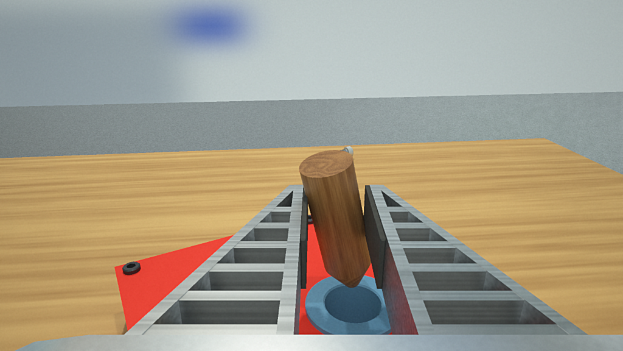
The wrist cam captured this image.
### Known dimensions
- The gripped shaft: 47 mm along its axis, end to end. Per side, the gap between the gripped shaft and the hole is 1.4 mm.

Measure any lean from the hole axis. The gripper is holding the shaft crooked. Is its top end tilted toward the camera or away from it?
toward
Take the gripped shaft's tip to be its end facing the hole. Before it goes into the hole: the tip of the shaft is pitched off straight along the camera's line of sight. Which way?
Away from the lens
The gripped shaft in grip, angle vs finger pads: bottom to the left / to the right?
right
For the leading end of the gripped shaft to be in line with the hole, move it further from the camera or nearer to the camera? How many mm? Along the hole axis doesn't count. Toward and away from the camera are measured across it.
nearer, 8 mm
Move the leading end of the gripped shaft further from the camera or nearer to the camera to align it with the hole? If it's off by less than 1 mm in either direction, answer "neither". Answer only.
nearer
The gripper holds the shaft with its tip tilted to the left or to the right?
The tip is tilted to the right.
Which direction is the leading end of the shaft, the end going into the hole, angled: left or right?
right
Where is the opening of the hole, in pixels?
x=353, y=301
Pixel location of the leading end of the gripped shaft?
x=352, y=282
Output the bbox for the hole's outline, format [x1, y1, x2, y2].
[324, 284, 381, 321]
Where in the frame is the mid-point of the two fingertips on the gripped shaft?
x=335, y=205
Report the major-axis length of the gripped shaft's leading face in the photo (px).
15 px
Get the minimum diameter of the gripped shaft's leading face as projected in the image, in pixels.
11 px
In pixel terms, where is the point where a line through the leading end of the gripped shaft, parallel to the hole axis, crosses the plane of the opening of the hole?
x=352, y=286
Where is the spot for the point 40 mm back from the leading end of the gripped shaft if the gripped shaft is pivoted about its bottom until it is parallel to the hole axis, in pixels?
x=356, y=173
